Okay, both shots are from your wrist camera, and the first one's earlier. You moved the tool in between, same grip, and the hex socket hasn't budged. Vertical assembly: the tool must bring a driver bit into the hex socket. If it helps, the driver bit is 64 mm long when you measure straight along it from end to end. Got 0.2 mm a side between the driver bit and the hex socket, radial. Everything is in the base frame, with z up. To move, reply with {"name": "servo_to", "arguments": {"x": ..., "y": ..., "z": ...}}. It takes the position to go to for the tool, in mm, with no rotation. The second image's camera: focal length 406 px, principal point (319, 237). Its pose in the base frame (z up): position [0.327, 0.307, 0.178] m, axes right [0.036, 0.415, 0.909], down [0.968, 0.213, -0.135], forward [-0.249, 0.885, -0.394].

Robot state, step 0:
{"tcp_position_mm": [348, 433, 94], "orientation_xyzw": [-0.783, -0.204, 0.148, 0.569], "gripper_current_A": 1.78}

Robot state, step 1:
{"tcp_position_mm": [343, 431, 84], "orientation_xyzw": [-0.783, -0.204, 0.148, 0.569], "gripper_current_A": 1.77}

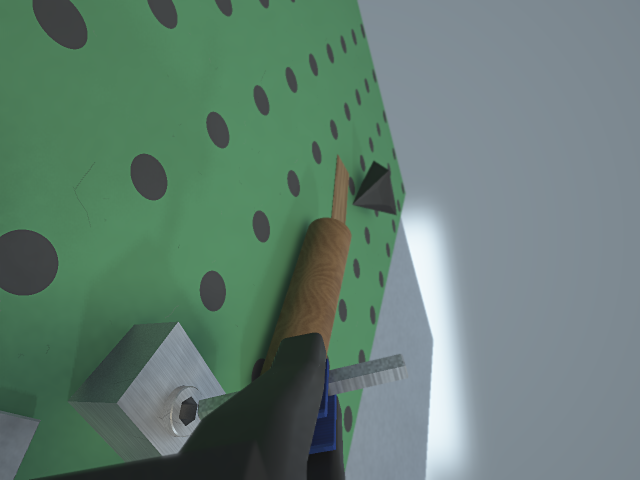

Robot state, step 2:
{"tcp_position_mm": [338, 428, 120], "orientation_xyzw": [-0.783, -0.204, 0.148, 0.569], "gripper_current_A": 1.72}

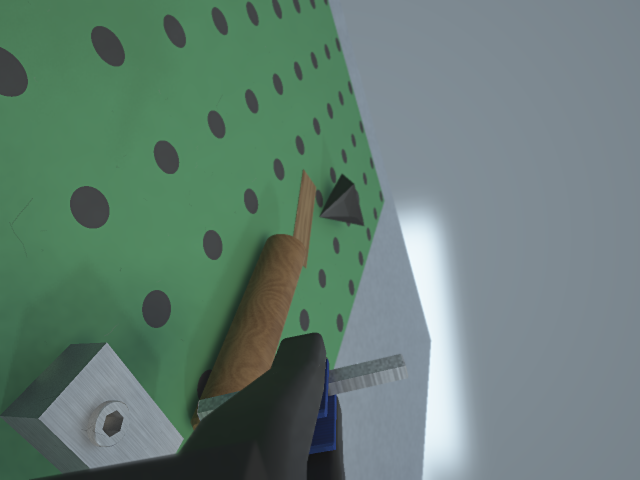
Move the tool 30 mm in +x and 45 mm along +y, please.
{"name": "servo_to", "arguments": {"x": 368, "y": 473, "z": 120}}
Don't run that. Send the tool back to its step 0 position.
{"name": "servo_to", "arguments": {"x": 348, "y": 433, "z": 94}}
